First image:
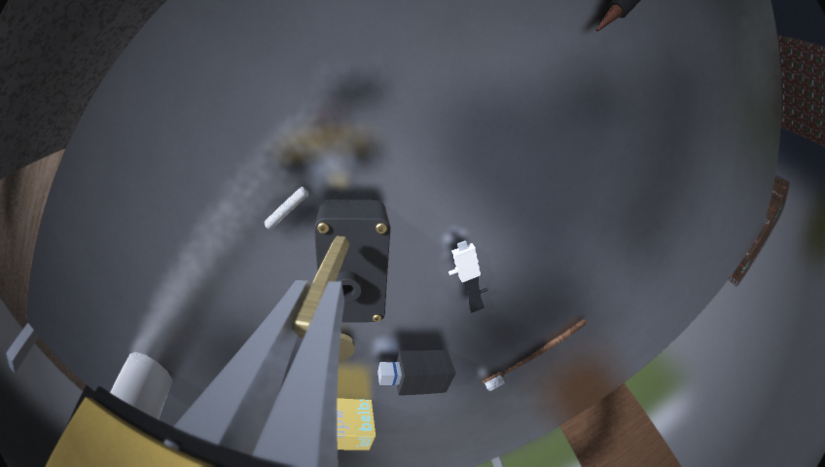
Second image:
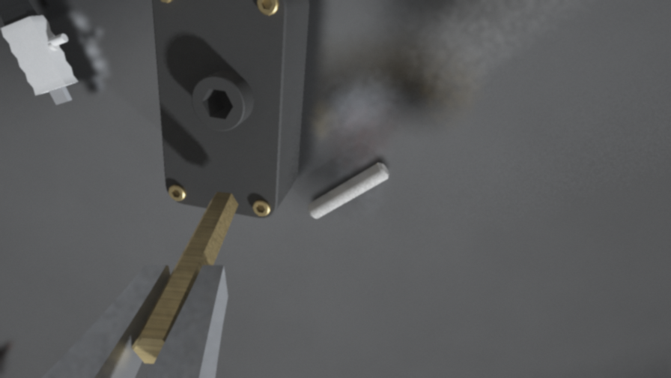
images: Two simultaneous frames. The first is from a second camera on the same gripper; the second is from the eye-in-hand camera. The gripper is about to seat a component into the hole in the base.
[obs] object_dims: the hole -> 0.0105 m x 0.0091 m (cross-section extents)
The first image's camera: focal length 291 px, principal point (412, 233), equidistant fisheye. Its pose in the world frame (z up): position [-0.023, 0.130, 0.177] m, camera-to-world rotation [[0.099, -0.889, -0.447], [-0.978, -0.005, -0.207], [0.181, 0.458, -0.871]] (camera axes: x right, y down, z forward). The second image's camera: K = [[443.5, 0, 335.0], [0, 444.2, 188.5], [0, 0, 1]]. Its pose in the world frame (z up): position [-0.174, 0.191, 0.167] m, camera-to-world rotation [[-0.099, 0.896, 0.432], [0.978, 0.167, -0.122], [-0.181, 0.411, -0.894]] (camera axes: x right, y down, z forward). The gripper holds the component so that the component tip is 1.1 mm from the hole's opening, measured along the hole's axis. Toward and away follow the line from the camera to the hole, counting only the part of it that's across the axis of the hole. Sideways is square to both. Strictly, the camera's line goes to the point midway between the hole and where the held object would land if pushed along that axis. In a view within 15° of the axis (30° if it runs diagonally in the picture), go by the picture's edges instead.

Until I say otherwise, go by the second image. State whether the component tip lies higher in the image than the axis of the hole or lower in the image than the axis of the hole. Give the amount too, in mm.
25.7 mm lower
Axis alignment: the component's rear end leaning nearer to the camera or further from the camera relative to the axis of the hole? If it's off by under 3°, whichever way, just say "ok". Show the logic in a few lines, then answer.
Tip at (224, 202)
50 mm back along its center line: (178, 298)
If it were straight, that would be at (141, 292)
The difference has a component of 18.6 px nearer to the camera
At about 3.03 px/mm, that's 18.6 / 3.03 = 6.1 mm
Its rear end leans asin(6.1 / 50) = 7° that way, so its tip points further from the camera
=> nearer
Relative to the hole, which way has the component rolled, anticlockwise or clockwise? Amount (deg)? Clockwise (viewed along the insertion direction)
1° clockwise
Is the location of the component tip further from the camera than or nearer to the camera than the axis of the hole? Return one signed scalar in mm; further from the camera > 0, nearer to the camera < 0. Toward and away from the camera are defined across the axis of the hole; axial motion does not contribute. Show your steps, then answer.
The second image: tip at (224, 202), hole at (217, 104)
The first image: tip at (341, 242), hole at (347, 291)
Let g be the gap along the axis, d the offset away from the second image's camera, and s the offset downward in the second image
s ≈ 25.7 mm
In the second image it looks 15.7 mm out along the axis: 0.48 g + 0.86 d - 0.16 s = 15.7
In the first image it looks -25.8 mm out along the axis: 0.62 g - 0.57 d - 0.53 s = -25.8
Solving: g = 1.0 mm, d = 22.5 mm
=> 22.5
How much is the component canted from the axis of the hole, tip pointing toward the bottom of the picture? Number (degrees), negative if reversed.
-8
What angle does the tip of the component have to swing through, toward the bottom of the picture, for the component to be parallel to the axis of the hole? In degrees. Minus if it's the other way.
8
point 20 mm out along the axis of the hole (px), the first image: (347, 313)
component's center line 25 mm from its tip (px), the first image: (330, 268)
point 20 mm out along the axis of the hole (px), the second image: (186, 121)
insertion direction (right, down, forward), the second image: [0.18, -0.41, 0.89]
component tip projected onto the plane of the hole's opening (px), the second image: (225, 201)
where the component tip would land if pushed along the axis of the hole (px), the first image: (341, 241)
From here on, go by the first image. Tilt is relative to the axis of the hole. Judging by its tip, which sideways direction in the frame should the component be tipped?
Left
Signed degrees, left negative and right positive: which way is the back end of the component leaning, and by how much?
-11°
